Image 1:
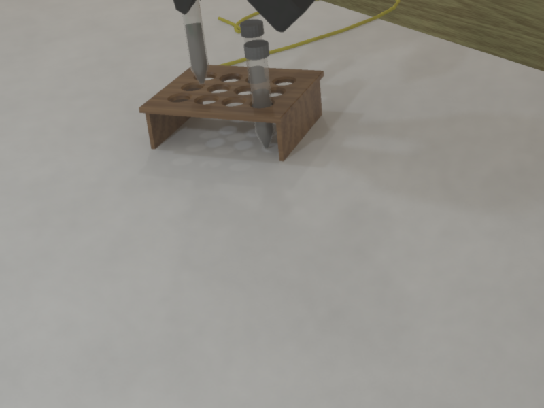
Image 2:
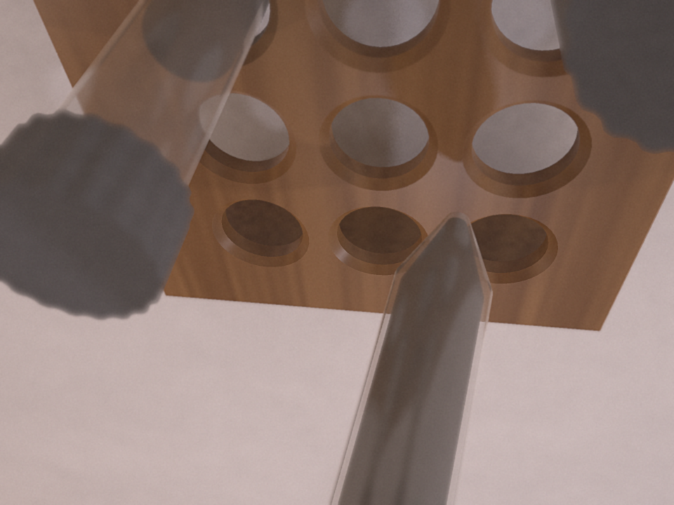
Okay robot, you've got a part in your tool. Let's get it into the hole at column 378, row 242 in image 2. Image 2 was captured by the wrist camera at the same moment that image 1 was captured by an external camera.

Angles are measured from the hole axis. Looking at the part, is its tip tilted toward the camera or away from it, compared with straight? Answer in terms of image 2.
toward
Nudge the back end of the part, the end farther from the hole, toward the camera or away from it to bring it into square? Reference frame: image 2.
Toward the camera
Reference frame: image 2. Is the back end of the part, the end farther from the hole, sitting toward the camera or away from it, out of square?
Away from it
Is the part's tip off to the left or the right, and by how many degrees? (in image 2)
The right, 9°
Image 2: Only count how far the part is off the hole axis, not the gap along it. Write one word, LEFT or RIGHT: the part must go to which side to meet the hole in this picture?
LEFT
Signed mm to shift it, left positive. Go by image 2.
12 mm
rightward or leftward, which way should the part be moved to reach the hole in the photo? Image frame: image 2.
leftward
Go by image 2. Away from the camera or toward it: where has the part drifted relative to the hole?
Toward it
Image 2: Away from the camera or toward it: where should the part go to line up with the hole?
Away from it
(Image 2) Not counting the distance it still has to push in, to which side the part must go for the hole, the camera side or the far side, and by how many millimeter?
To the far side, 14 mm.
